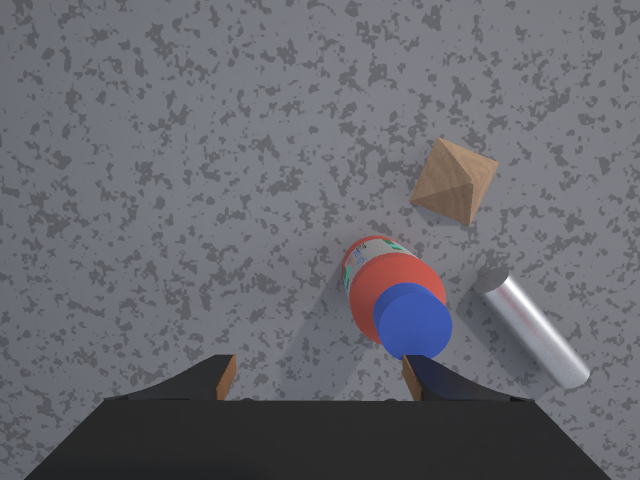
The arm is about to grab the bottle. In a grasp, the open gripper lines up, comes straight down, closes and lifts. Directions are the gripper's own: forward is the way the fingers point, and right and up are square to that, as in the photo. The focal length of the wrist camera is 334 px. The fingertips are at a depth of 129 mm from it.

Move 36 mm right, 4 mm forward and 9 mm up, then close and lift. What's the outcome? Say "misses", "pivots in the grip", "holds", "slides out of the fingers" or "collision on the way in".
holds
